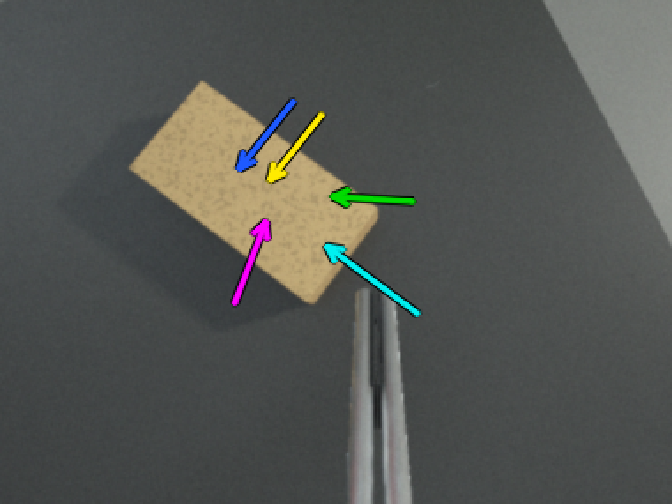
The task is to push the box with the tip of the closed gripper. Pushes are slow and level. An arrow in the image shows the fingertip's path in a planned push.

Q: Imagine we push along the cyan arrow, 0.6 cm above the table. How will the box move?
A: It slides along with almost no turn.
